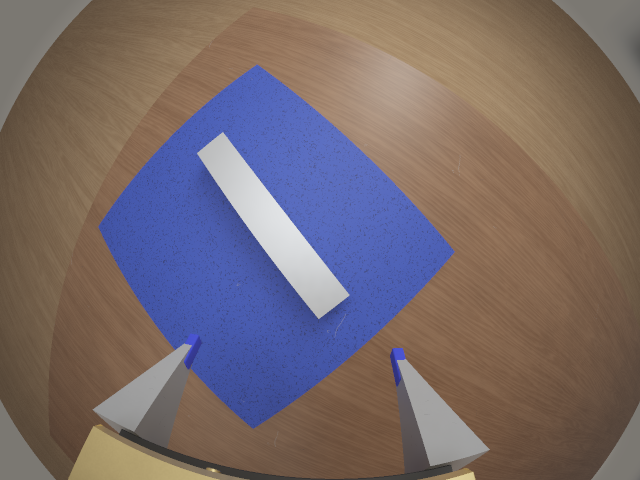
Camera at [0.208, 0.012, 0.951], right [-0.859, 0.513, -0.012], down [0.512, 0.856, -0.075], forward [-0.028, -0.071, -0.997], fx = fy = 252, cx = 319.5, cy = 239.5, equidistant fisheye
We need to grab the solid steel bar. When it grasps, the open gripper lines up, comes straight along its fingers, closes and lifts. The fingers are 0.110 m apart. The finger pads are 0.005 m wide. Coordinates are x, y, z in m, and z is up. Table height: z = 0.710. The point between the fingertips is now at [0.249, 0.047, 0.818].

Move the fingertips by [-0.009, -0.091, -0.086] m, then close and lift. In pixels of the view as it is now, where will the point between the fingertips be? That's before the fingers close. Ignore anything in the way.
[260, 222]

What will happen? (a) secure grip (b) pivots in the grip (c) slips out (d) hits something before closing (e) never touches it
c

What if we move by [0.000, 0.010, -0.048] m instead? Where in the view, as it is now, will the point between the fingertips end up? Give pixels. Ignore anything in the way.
[306, 338]

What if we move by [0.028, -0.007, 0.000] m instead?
[245, 360]

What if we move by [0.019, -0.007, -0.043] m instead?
[272, 333]

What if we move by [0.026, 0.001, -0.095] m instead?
[281, 328]

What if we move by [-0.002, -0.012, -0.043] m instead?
[293, 314]

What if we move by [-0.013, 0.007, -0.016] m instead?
[318, 340]

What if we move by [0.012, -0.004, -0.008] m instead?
[272, 349]

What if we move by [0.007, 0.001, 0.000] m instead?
[282, 356]
